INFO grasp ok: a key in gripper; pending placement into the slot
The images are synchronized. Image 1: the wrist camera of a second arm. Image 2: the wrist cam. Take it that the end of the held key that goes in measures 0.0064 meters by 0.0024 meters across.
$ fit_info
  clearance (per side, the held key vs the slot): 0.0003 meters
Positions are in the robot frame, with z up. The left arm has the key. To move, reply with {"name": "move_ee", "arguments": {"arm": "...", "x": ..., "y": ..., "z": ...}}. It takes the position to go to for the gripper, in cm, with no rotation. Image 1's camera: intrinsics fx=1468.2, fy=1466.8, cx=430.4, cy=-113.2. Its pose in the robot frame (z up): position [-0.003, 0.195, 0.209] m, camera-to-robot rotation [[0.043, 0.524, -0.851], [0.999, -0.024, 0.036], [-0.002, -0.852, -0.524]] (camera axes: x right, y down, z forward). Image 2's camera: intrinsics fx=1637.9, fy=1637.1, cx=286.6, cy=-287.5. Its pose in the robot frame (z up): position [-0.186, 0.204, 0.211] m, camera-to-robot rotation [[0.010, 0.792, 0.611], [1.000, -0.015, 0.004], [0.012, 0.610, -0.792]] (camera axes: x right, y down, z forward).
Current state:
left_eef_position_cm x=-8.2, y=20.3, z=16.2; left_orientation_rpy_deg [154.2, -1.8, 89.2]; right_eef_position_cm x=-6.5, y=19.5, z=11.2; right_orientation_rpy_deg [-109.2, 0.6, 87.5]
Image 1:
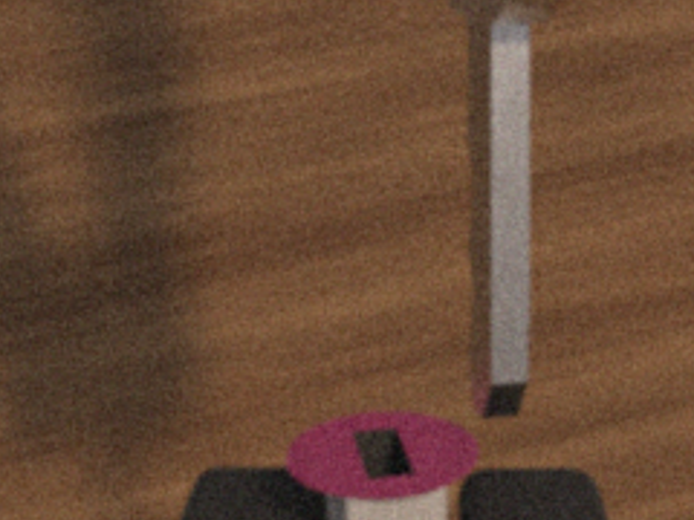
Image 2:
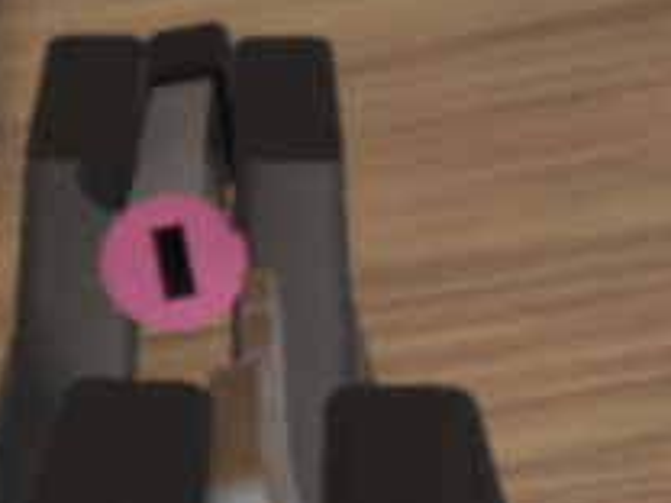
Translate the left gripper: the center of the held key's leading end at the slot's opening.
{"name": "move_ee", "arguments": {"arm": "left", "x": -8.1, "y": 19.6, "z": 16.0}}

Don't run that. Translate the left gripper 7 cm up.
{"name": "move_ee", "arguments": {"arm": "left", "x": -8.2, "y": 20.3, "z": 23.2}}
